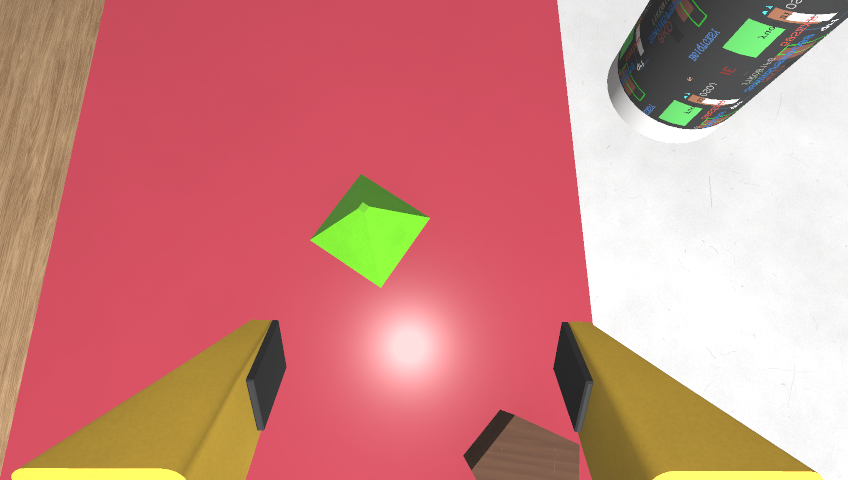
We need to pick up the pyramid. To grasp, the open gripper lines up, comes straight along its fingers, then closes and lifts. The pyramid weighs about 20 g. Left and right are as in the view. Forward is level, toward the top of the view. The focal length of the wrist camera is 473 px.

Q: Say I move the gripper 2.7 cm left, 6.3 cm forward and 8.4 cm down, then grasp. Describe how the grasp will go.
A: It slips out of the fingers as they lift.
